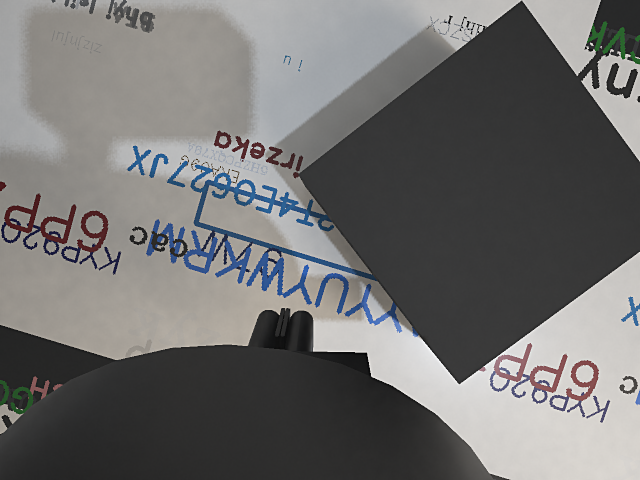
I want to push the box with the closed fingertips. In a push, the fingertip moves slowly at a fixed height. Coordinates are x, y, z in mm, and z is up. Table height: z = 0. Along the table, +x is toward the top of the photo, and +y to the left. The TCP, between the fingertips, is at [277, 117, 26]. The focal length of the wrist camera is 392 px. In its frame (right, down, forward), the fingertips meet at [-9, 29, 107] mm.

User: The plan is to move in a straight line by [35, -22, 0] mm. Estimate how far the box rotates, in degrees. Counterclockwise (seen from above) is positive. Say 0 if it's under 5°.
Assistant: -17

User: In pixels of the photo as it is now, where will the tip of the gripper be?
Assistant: [367, 216]

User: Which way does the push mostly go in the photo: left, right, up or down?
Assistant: up

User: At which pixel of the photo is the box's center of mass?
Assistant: [463, 200]
